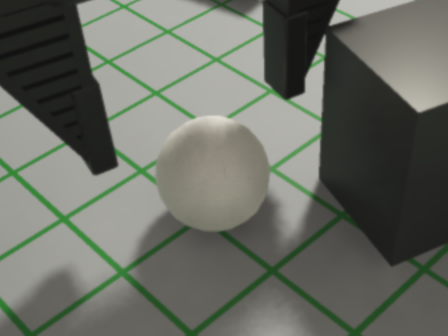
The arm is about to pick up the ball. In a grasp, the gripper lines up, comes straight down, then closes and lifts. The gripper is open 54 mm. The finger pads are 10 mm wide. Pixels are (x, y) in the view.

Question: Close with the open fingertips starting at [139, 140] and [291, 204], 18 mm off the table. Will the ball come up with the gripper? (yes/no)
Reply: yes
